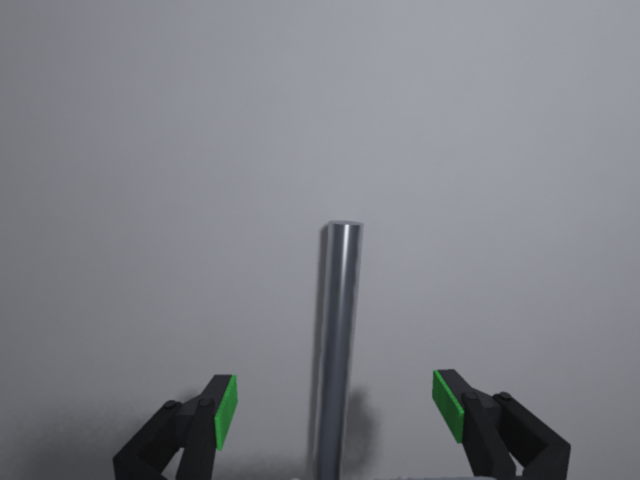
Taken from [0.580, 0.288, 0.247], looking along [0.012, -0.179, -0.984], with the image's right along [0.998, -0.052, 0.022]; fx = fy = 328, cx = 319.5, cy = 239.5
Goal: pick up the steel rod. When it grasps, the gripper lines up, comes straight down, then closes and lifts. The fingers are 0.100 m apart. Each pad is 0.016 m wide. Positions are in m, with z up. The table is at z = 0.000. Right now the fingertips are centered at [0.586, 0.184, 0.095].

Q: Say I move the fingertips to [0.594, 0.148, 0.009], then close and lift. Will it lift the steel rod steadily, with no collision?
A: Yes
